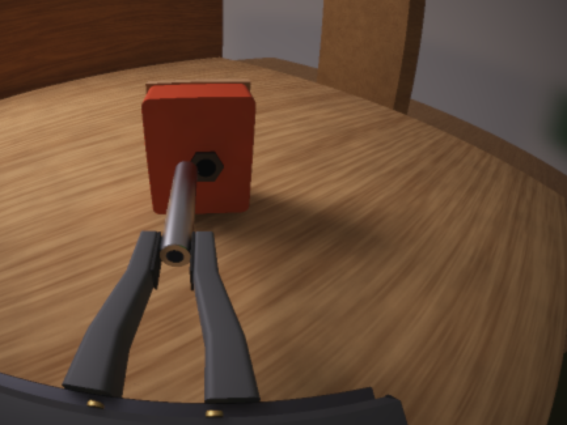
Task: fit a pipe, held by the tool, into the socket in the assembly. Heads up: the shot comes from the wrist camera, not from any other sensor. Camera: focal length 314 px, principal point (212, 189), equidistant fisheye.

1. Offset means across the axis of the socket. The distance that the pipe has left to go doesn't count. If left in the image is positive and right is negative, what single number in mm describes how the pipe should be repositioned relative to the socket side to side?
-12.8 mm
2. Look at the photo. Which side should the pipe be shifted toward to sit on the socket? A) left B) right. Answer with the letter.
B
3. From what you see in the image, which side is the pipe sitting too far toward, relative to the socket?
The left
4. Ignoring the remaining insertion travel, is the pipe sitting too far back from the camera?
No.
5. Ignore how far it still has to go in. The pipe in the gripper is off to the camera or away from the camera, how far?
To the camera, 9.7 mm.
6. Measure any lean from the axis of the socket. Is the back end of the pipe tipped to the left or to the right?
left
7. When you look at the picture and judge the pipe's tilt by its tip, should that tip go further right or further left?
The tip should go further left.
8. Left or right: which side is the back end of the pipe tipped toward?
Left
